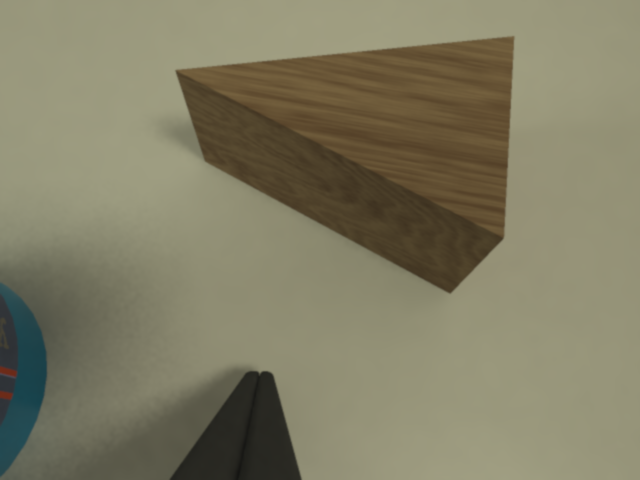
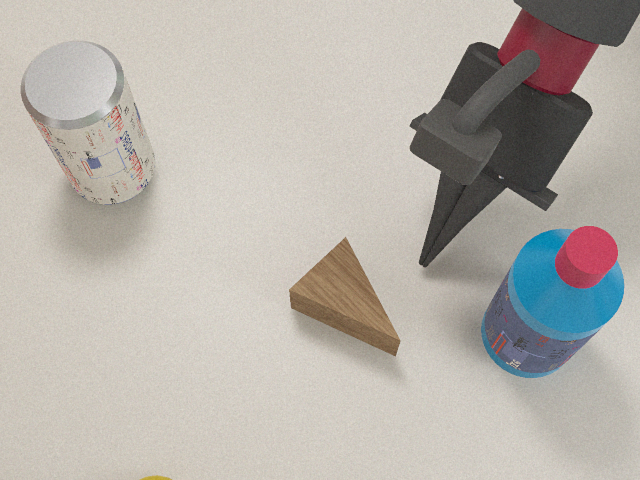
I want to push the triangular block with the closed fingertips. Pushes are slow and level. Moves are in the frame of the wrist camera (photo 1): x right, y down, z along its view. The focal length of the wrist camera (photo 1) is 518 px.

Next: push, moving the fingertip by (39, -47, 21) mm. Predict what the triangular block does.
It slides, and turns counterclockwise by about 25° (seen from above).

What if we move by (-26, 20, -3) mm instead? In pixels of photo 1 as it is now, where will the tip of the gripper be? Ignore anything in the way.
(146, 466)
